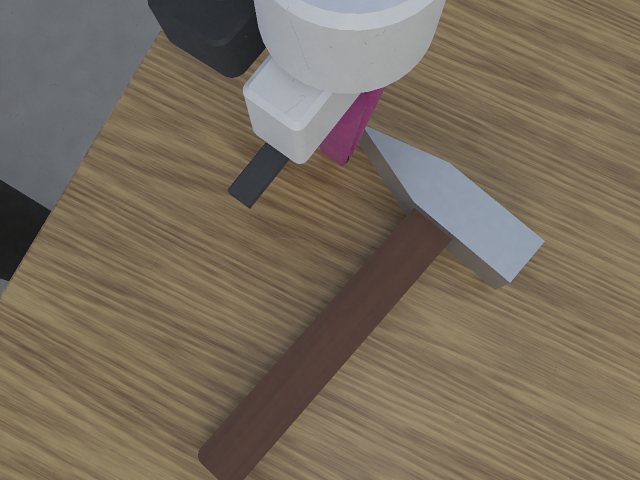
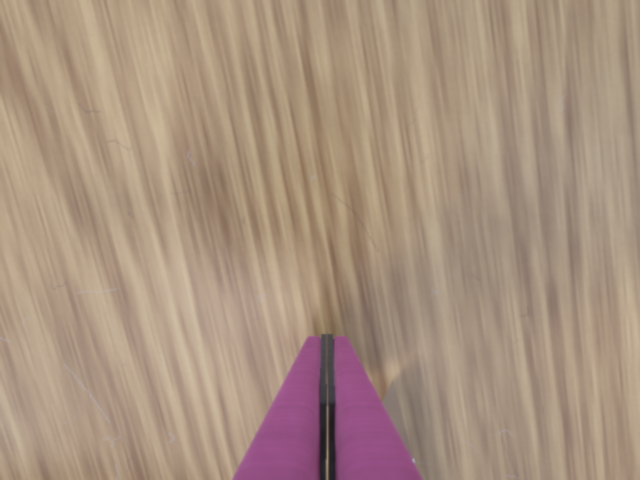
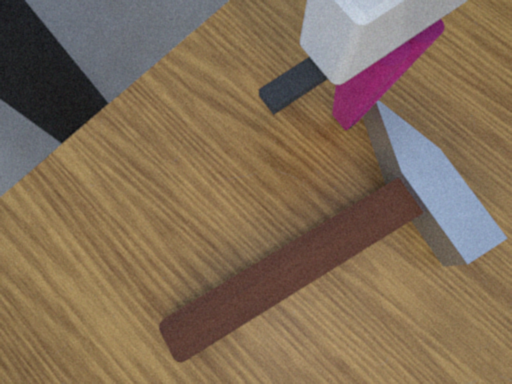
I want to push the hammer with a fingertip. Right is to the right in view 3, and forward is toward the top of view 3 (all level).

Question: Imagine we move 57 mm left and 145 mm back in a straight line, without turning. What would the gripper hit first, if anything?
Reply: The hammer
